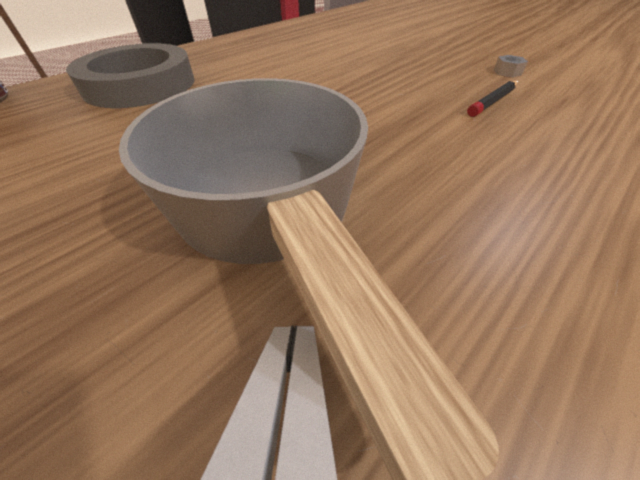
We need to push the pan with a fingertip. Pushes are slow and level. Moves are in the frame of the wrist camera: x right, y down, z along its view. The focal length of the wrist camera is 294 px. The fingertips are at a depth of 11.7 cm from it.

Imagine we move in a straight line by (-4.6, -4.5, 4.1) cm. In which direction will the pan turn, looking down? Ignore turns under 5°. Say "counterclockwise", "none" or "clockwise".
clockwise
